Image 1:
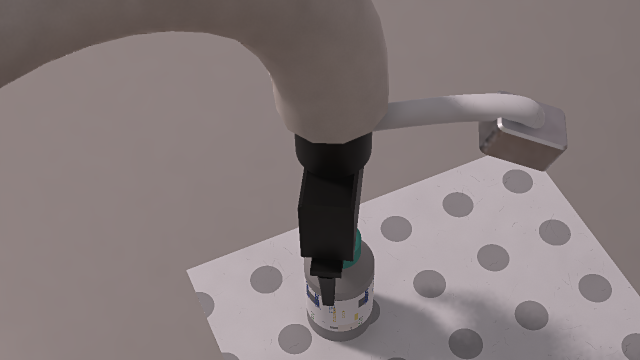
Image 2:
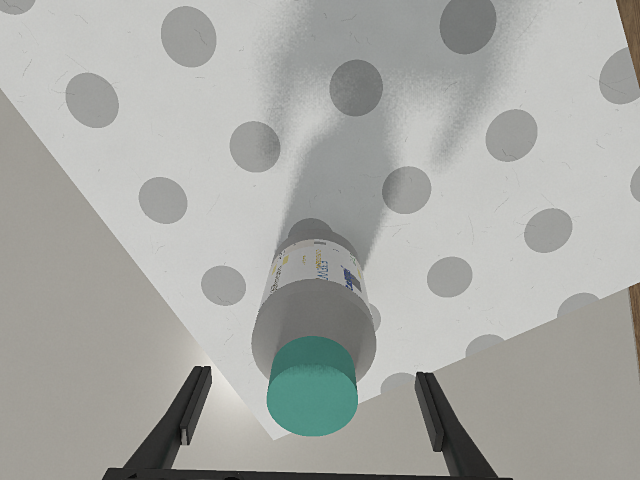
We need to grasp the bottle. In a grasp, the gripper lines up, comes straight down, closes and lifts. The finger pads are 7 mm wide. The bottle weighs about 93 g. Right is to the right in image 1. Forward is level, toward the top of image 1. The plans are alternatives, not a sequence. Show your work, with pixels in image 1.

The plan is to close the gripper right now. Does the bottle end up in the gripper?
Open fingertips: [329, 298] and [340, 207]
Their height above the table: 79 mm
Way in: clear.
The fingers overlap it by 15 mm from their tips.
Width at the pads: 27 mm
Once gripped, the pads press on it head-on.
Weight: about 93 g
Center of mass: [339, 282], 3 mm horizontally from the middle of where it's gripped
The pads can hold that.
Answer: Yes.

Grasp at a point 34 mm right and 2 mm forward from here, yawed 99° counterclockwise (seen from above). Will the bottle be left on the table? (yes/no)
Open fingertips: [334, 250] and [442, 245]
Their height above the table: 79 mm
Way in: a finger hits the bottle at [331, 242].
Answer: yes

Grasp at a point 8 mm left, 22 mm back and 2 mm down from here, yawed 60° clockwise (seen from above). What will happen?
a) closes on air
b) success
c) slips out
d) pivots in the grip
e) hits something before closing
Open fingertips: [270, 302] and [371, 263]
Their height above the table: 78 mm
Way in: clear.
The fingers overlap it by 16 mm from their tips.
They meet a corner or a slope.
That's too steep for friction to hold.
Answer: c
